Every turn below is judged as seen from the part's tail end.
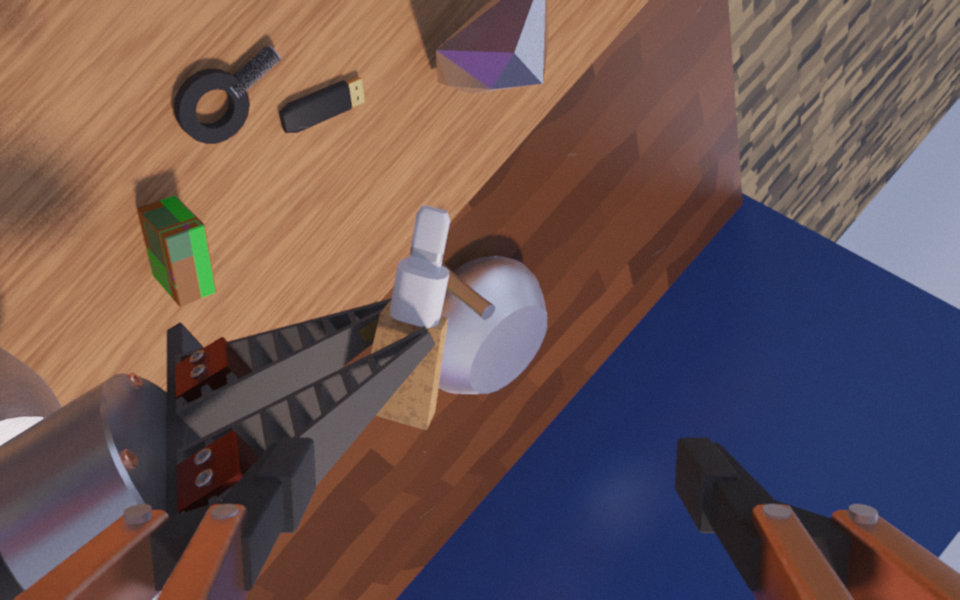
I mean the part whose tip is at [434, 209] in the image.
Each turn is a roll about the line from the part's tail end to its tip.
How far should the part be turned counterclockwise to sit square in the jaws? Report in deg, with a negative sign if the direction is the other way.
-31
